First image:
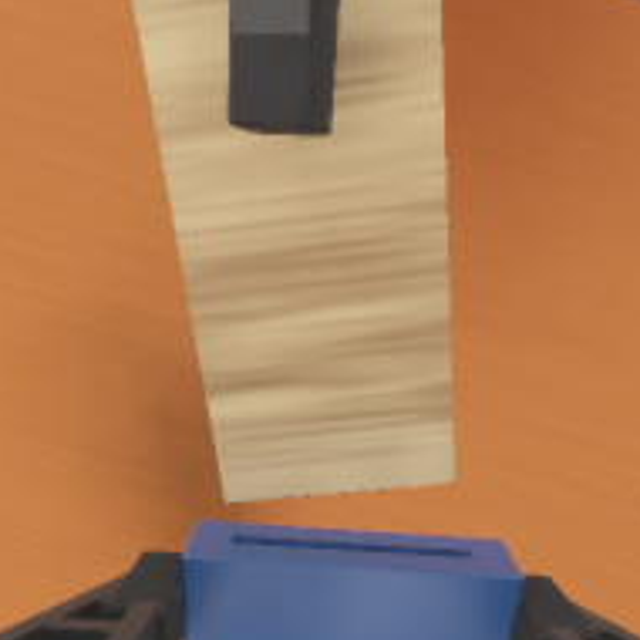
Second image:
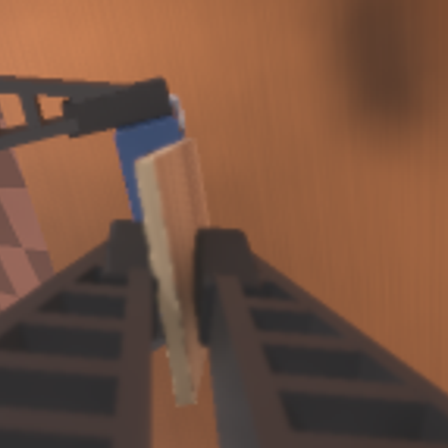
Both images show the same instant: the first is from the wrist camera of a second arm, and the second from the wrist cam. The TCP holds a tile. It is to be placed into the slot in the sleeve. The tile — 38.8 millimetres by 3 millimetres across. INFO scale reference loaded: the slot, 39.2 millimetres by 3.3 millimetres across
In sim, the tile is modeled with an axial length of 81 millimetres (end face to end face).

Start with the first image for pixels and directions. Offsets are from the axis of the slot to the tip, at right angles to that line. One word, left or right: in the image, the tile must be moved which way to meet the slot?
right
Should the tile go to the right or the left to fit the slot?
It should go to the right.
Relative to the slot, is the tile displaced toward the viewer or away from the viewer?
Away from the viewer
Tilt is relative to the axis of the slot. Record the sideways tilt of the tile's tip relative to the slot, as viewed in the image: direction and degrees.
Right, 10°
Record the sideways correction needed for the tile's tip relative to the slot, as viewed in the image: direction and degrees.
Left, 10°
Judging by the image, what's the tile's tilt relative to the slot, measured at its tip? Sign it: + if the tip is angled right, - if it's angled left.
10°
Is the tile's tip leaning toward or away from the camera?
It's leaning away from the camera.
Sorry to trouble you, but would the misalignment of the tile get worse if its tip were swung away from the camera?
Yes
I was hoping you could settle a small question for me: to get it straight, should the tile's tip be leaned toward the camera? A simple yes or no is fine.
Yes
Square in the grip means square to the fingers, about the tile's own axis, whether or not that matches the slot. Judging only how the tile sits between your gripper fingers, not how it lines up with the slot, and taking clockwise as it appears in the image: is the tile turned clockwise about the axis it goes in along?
No
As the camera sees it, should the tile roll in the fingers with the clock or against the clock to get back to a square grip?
with the clock
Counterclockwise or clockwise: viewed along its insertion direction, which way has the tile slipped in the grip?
It has slipped counterclockwise in the grip.
